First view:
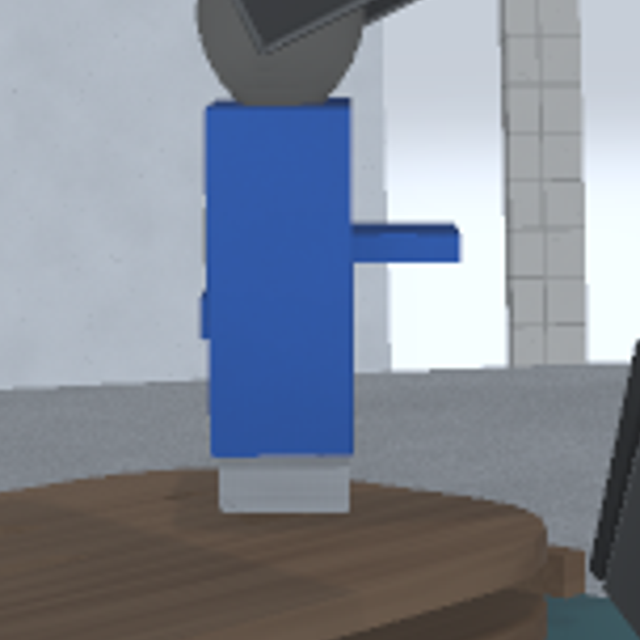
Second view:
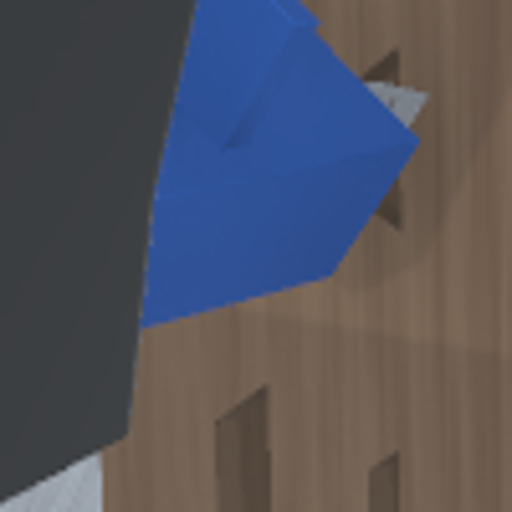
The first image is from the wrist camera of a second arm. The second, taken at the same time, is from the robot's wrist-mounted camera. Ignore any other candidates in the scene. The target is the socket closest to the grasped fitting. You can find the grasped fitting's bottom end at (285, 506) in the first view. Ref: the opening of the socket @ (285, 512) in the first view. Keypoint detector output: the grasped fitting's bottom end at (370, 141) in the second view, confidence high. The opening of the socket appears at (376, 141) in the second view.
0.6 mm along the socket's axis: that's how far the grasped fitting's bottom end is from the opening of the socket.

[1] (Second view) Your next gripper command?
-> Tilt the grasped fitting's rear end 5 degrees toward the top of the picture and 7 degrees further from the camera, pivoting on its tip. Turn it 43 degrees anticlockwise, as seen from its rear end. Then guide it straight in.
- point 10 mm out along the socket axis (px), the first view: (281, 409)
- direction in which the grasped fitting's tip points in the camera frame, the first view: [-0.02, 0.96, 0.28]
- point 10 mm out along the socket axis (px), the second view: (283, 147)
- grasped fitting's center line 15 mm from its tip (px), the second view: (250, 167)
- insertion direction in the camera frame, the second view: [0.75, -0.23, 0.62]
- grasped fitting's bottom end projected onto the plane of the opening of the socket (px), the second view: (375, 140)
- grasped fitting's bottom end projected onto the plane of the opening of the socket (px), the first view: (286, 512)

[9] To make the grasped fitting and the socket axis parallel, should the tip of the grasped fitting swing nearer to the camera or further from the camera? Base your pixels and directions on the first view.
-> nearer

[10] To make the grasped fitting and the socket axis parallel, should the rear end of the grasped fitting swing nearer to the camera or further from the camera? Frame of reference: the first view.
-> further

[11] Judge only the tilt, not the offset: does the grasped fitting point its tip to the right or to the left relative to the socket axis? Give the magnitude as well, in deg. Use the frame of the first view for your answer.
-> 1 degree left
